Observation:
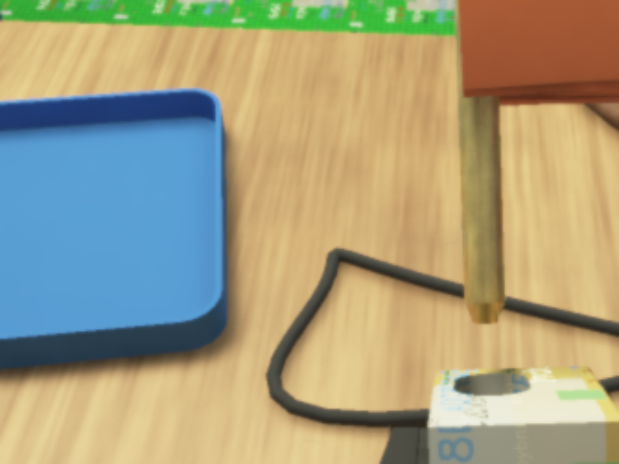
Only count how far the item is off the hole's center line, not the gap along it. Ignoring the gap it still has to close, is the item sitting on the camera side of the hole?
No

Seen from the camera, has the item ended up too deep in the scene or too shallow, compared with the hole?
Too deep

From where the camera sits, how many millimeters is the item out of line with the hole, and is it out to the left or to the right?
0.8 mm, to the left

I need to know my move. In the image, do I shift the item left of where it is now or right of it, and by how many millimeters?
Right of it, 0.8 mm
